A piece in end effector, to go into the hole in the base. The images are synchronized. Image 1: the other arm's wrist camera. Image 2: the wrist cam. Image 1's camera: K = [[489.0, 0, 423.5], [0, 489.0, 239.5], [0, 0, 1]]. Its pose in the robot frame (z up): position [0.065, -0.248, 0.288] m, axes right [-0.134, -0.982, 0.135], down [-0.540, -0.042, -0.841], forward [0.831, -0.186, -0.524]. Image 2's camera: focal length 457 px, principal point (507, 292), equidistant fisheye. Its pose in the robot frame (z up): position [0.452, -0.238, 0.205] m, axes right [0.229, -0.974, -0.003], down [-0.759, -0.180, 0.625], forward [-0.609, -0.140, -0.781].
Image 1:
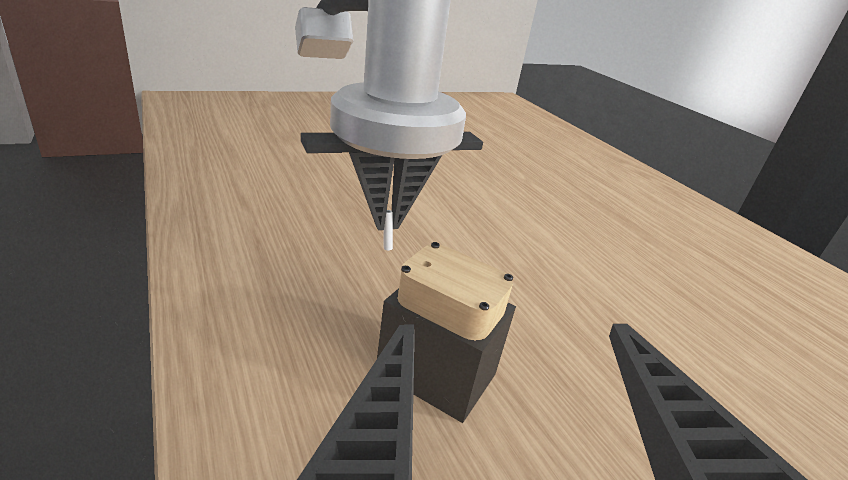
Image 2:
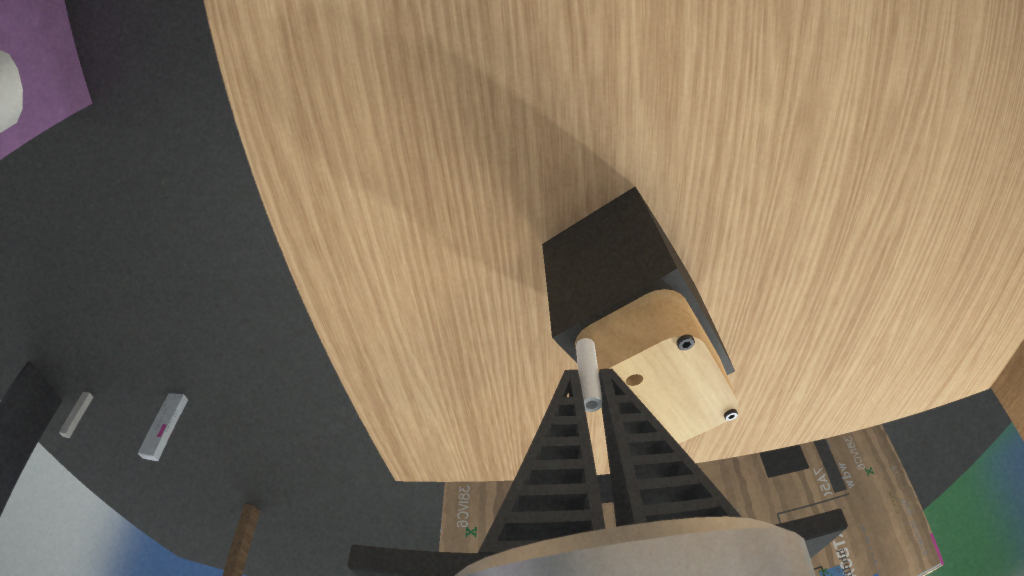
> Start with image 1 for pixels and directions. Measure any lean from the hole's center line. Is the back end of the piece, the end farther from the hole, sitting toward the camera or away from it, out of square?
Away from it
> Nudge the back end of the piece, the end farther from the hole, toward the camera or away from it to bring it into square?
Toward the camera
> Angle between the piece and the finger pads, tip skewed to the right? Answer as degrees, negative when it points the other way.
4
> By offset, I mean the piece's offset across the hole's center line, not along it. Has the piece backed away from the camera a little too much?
Yes
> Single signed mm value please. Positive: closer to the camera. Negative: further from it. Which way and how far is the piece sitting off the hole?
-10
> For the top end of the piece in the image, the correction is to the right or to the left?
right
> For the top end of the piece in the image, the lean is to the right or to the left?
left
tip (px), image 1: (388, 248)
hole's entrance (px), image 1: (426, 263)
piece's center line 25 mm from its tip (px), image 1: (387, 215)
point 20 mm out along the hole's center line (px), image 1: (430, 239)
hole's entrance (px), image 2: (634, 380)
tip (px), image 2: (585, 345)
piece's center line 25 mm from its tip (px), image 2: (591, 397)
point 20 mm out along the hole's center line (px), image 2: (644, 423)
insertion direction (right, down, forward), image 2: [0.00, -0.62, 0.78]
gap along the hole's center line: 2 mm
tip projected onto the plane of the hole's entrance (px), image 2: (584, 342)
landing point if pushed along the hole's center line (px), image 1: (387, 250)
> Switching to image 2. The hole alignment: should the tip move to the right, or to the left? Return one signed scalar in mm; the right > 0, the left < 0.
15
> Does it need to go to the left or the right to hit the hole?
right
